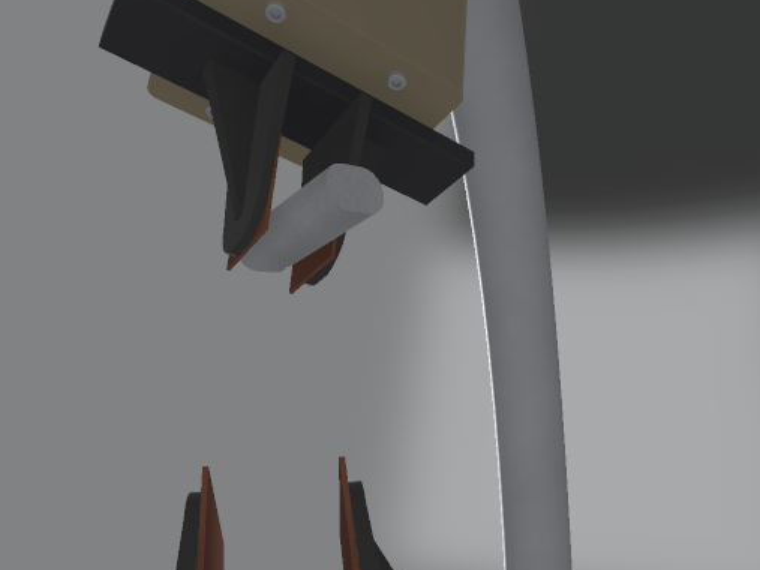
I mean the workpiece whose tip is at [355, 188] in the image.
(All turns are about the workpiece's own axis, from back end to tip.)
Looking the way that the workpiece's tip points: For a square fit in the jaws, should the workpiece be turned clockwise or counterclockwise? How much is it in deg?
Counterclockwise, 20 degrees
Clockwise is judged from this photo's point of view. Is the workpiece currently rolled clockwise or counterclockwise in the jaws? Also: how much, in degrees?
Counterclockwise, 20 degrees
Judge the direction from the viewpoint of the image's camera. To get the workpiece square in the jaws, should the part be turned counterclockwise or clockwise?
Clockwise
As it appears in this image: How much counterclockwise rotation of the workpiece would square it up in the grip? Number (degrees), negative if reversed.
-20
